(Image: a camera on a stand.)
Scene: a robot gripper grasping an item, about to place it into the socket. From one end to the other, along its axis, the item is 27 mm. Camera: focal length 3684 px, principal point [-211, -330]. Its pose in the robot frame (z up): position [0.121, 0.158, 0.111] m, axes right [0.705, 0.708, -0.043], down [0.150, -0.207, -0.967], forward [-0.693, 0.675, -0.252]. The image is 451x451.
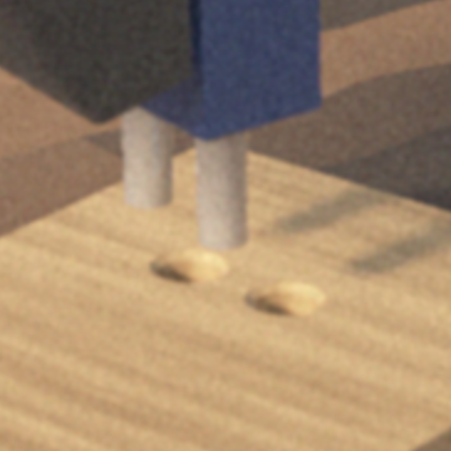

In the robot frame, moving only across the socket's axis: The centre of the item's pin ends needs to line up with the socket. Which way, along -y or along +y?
+y

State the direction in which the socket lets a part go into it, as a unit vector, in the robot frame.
[0.00, 0.00, -1.00]

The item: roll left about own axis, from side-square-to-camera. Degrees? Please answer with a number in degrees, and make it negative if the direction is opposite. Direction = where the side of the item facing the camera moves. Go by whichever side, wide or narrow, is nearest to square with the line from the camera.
-36

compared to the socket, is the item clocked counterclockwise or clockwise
clockwise

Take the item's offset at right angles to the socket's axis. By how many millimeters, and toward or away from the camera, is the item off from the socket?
4 mm toward the camera.

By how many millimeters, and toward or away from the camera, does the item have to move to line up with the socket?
4 mm away from the camera.

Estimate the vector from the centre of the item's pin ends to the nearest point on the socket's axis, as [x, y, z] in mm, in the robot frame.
[0.2, 4.8, 0.0]

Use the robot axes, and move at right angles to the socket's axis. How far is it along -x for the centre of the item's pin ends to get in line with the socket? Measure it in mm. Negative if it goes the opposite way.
0

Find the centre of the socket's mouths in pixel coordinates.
[236, 282]

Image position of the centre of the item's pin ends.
[185, 219]

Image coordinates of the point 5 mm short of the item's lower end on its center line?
[183, 146]

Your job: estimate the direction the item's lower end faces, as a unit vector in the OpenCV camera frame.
[0.05, 0.96, 0.26]

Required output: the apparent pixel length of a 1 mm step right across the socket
15.4

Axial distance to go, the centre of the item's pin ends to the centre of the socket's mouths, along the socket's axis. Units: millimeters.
6 mm

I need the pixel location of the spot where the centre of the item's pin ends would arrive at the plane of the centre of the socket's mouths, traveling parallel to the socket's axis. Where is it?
[187, 305]

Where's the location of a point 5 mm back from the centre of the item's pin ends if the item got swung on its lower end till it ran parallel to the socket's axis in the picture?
[184, 146]

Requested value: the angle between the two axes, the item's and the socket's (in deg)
1
